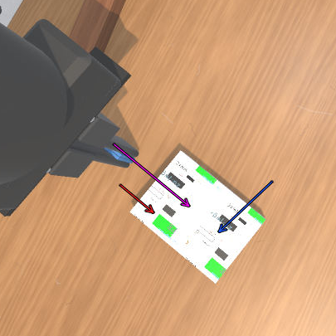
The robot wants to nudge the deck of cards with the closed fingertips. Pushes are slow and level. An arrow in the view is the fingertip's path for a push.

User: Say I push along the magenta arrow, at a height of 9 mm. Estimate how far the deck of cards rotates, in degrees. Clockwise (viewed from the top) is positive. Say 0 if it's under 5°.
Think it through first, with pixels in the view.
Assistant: The push goes from (113, 144) to (188, 205).
In the view, it goes mostly right.
The center of mass is at (199, 215).
The push's line passes through the center of mass.
Pushing right, through the center of mass, slides it with almost no turn.
Answer: 0
